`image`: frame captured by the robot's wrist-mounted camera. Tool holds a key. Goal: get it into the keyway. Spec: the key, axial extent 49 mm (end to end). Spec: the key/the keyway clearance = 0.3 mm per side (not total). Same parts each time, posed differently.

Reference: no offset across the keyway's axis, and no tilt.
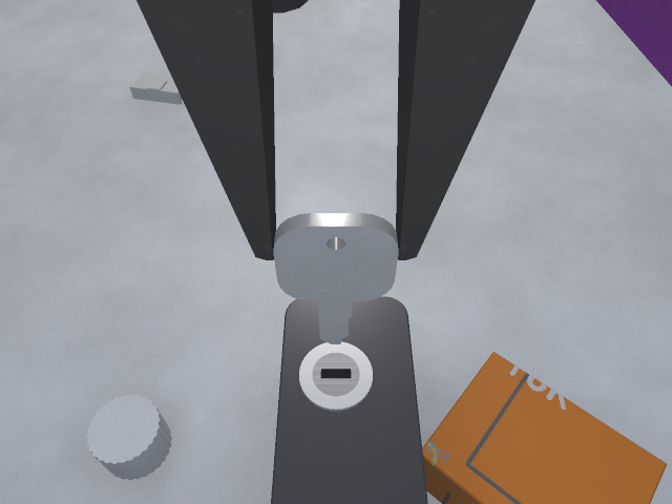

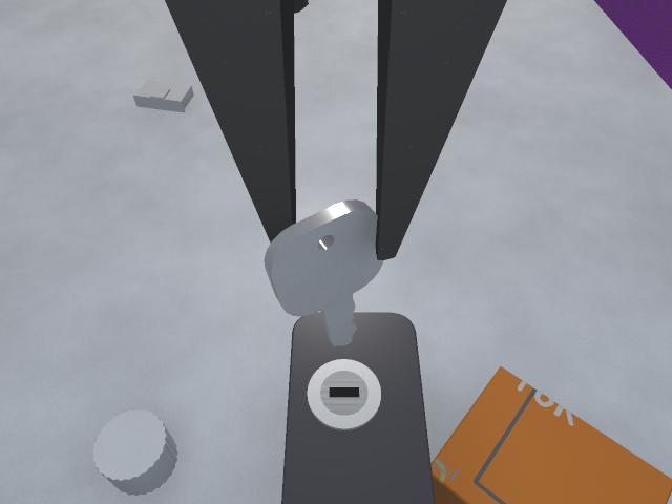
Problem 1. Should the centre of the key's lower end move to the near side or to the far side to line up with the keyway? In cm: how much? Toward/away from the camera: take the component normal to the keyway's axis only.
near side, 0.45 cm

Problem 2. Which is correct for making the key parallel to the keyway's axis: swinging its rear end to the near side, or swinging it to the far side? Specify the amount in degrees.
0 degrees

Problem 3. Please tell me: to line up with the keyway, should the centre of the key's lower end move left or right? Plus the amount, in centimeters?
left, 0.01 cm

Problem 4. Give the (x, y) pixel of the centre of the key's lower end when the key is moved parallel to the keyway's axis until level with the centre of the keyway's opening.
(344, 379)

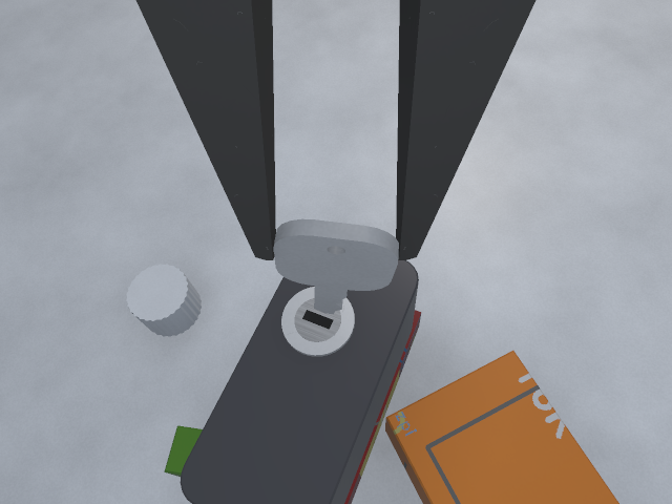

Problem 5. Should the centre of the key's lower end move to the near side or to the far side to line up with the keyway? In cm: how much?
far side, 0.27 cm

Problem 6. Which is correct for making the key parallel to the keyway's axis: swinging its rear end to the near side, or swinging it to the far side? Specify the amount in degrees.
far side, 5 degrees

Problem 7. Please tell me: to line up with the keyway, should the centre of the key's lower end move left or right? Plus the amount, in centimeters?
left, 0.42 cm

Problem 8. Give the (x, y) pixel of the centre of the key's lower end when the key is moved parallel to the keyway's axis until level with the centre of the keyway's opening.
(332, 323)

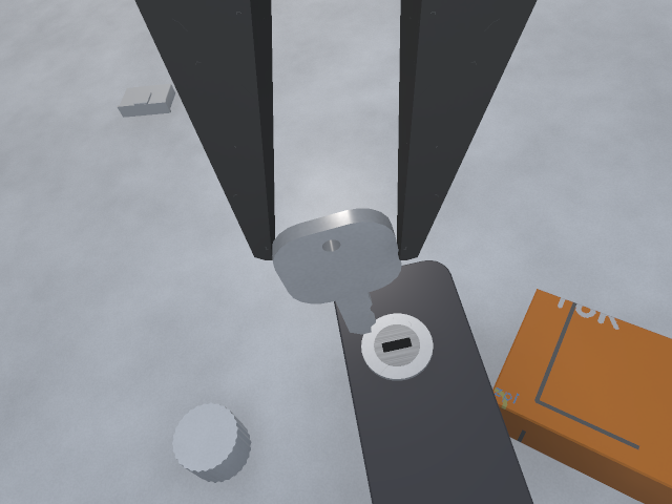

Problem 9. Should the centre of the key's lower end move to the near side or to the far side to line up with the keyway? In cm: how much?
far side, 0.44 cm

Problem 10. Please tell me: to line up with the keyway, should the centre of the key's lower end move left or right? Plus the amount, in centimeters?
right, 0.83 cm

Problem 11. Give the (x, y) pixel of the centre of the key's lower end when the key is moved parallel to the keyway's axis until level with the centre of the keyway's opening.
(373, 361)

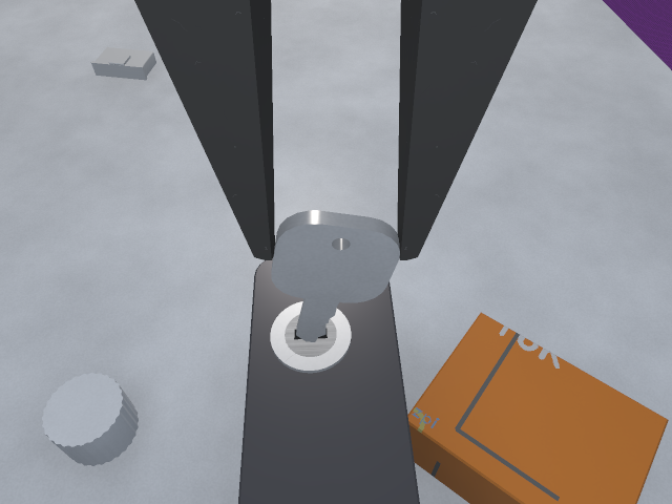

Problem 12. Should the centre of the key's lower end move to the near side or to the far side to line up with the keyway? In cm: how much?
far side, 0.18 cm

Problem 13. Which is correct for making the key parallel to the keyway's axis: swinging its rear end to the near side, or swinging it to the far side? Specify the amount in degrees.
far side, 2 degrees

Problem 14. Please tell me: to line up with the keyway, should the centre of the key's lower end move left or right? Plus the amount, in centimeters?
right, 0.01 cm

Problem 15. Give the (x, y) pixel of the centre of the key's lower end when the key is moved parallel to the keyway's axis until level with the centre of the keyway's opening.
(310, 339)

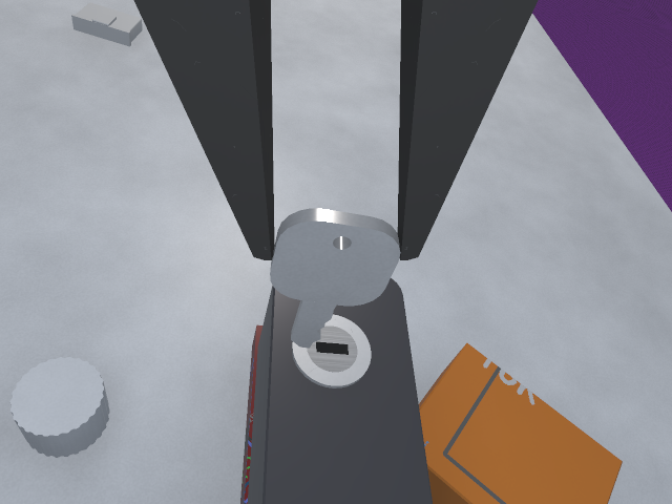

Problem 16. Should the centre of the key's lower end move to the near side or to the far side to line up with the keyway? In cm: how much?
far side, 0.34 cm

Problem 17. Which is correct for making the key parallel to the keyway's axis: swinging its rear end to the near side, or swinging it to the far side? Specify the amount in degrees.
near side, 2 degrees

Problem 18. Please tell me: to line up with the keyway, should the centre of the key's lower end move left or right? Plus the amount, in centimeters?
right, 0.77 cm

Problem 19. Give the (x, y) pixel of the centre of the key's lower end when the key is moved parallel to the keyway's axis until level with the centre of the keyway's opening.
(303, 347)

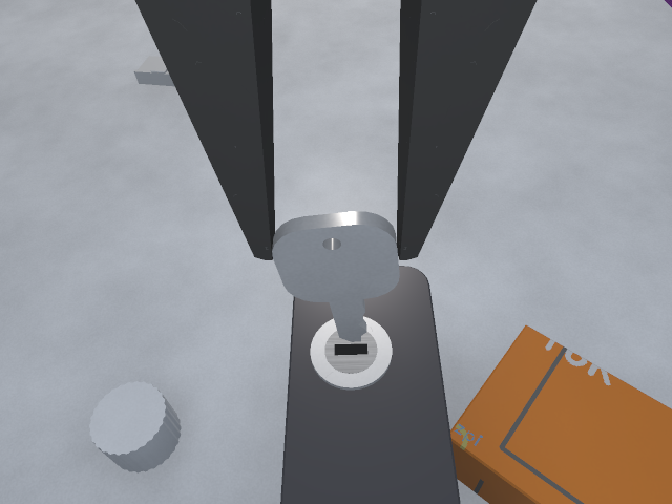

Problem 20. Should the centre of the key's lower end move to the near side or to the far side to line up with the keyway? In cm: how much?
near side, 0.26 cm

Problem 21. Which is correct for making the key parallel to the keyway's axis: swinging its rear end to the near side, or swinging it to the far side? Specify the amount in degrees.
0 degrees

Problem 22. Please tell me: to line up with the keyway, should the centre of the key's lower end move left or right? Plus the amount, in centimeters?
left, 0.17 cm

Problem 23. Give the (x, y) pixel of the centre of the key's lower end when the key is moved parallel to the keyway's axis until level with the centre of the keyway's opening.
(356, 340)

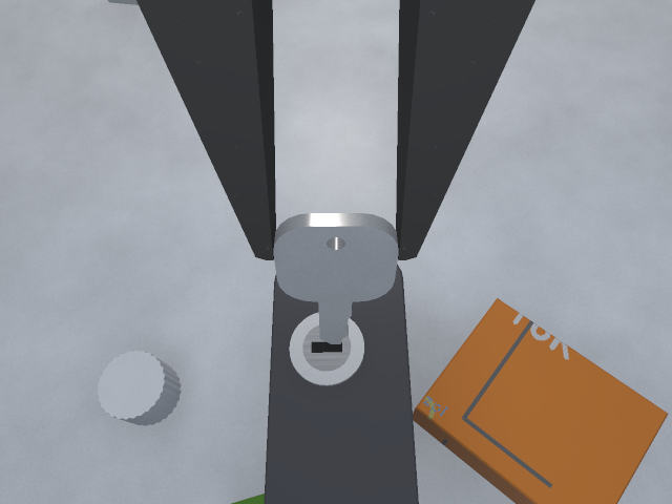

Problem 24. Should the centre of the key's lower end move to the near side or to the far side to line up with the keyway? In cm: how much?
far side, 0.25 cm

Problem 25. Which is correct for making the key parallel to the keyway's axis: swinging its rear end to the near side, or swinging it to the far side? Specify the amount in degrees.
near side, 13 degrees

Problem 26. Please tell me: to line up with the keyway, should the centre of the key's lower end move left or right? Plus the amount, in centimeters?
left, 0.31 cm

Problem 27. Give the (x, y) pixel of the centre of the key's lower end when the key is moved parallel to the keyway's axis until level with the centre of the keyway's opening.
(338, 351)
